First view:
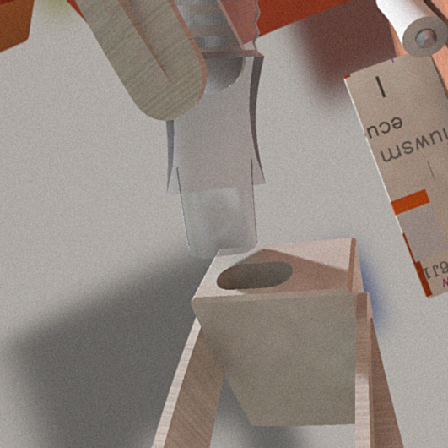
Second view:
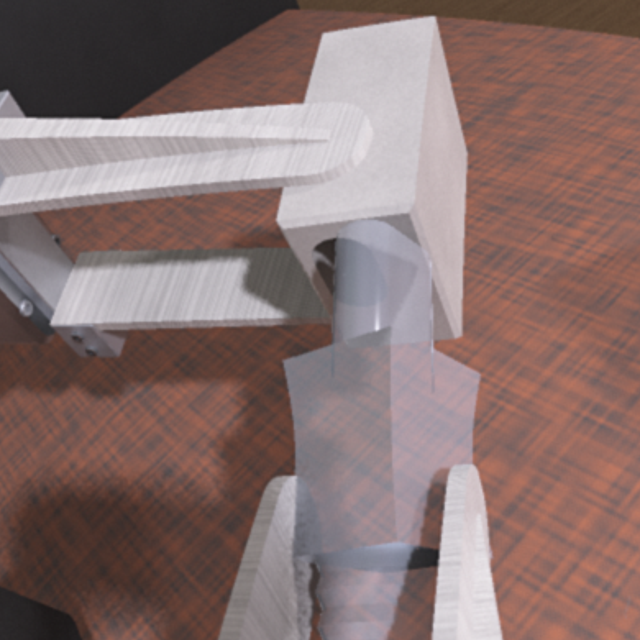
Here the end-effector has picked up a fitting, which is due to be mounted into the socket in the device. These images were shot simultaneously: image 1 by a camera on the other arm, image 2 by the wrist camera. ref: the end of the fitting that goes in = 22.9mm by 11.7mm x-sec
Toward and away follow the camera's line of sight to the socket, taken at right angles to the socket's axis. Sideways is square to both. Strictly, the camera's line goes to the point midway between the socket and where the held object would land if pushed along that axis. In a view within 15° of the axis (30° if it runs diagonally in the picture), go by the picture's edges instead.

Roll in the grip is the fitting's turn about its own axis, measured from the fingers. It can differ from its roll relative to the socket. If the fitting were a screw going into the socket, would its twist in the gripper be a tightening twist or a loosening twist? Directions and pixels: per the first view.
It would be a loosening twist of 22 degrees.
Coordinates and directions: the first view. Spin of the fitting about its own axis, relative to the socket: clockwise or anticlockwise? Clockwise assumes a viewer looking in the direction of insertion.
Anticlockwise
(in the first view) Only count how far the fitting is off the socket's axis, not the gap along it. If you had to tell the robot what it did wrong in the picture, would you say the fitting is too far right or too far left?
I'd say it's too far left.
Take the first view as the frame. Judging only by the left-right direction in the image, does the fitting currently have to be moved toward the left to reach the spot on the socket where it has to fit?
No
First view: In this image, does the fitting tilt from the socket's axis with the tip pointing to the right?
No
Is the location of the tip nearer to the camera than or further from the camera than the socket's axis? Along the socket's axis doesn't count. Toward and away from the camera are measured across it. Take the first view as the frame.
Further
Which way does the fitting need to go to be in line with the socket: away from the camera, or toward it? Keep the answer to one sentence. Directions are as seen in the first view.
It needs to go toward the camera.
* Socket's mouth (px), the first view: (253, 275)
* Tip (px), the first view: (223, 246)
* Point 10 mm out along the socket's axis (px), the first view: (245, 246)
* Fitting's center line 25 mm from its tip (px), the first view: (215, 173)
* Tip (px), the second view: (384, 246)
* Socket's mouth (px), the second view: (350, 274)
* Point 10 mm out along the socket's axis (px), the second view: (346, 314)
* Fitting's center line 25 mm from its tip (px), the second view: (384, 367)
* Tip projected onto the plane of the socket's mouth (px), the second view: (386, 230)
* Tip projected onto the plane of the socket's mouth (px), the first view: (226, 257)
